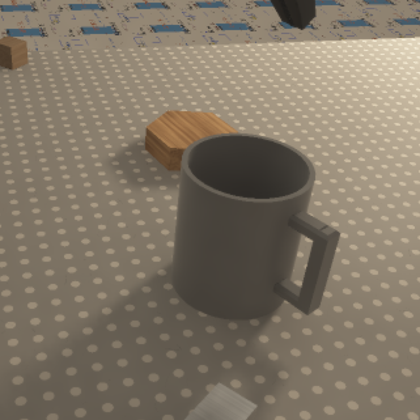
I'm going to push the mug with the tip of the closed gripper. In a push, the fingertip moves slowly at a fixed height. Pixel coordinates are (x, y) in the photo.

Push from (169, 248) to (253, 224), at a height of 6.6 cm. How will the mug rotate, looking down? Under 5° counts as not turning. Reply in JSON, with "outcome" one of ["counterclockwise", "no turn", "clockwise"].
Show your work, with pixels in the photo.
In the photo, it goes mostly right.
The center of mass is at (243, 238). Projected to the push's height, it's at (249, 203).
The push's line passes below the center of mass.
Pushing right, below the center of mass, turns it counterclockwise.
Answer: {"outcome": "counterclockwise"}
